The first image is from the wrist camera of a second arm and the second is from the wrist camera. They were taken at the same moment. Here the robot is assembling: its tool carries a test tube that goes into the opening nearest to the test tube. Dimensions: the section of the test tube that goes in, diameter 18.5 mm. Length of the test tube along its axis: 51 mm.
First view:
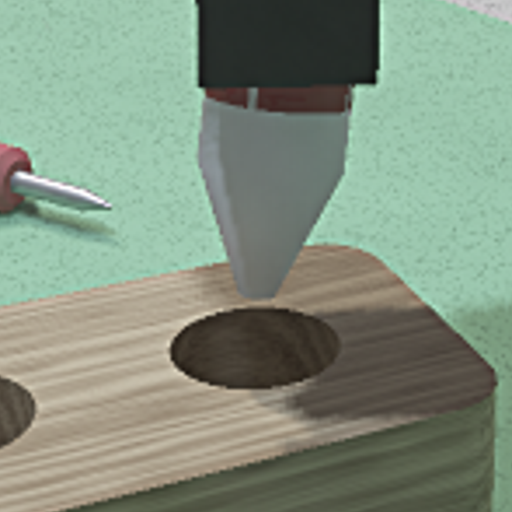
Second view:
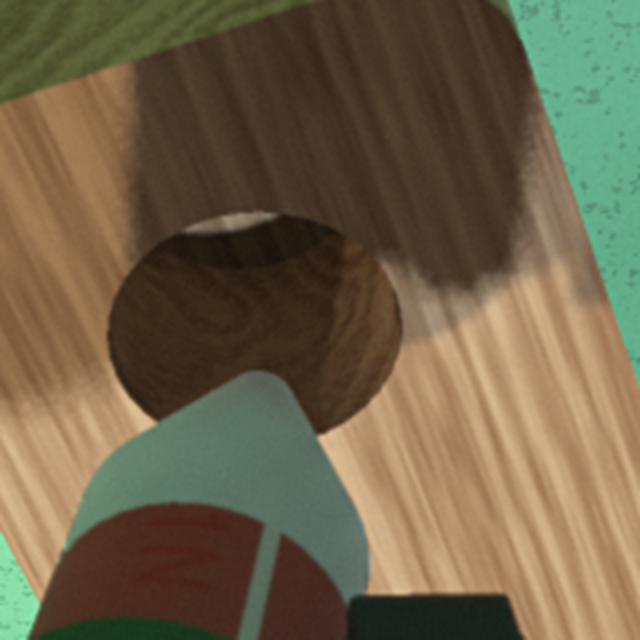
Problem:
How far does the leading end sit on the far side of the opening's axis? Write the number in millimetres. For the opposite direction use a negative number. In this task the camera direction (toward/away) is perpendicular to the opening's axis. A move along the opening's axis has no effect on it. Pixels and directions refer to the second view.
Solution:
0

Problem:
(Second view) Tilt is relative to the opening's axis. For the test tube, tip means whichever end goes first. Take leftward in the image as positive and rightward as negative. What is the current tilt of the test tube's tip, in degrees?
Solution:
-11°

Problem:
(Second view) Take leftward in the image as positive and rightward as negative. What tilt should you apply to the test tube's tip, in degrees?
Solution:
11°

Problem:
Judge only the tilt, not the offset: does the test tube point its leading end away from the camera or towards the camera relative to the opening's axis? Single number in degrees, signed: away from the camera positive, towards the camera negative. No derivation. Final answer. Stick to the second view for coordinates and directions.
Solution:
8

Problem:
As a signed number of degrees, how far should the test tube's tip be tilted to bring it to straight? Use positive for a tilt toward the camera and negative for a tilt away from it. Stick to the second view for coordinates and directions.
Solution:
+8°
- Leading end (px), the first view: (256, 294)
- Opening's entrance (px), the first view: (255, 346)
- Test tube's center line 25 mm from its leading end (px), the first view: (278, 99)
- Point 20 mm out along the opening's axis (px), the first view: (254, 202)
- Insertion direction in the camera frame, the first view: [-0.04, 0.95, 0.32]
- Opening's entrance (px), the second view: (255, 335)
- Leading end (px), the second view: (260, 399)
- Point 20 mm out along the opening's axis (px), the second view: (272, 534)
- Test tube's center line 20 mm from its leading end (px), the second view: (212, 583)
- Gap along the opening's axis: 7 mm
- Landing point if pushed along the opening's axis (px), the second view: (255, 332)
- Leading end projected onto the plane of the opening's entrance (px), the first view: (257, 346)
